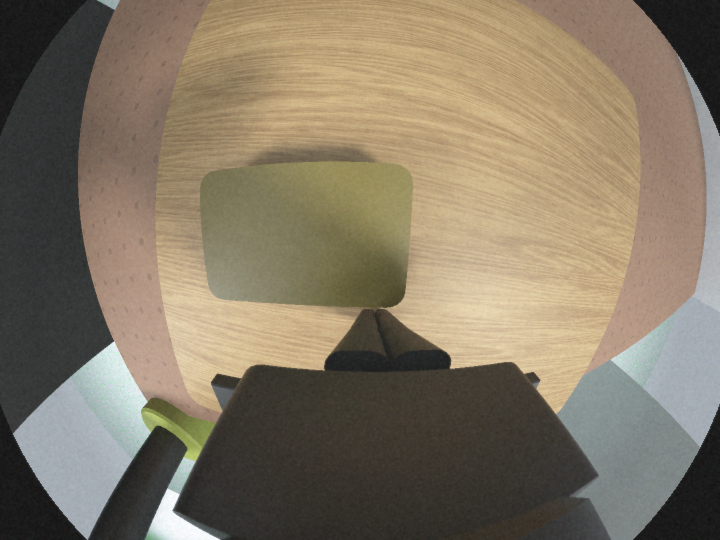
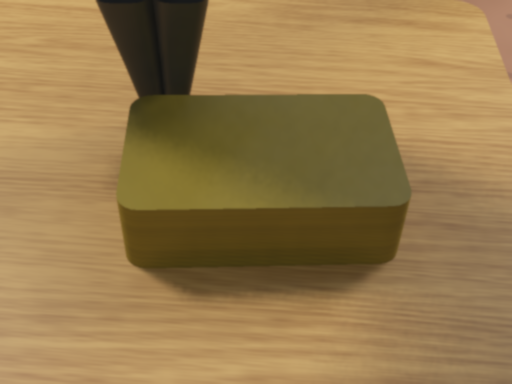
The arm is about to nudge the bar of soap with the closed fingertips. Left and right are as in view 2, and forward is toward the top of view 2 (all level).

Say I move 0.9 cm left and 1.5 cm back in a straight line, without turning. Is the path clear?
No
